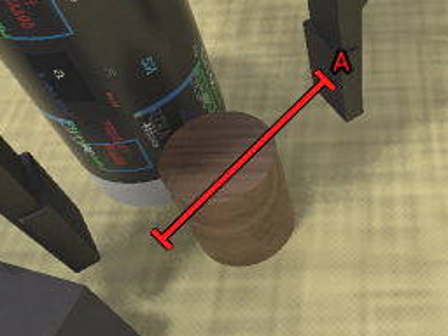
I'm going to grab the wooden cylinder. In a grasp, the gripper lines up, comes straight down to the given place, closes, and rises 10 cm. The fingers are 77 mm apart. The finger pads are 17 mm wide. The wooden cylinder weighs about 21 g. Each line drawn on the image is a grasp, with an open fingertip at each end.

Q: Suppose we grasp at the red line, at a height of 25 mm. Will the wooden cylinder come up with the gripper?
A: Yes
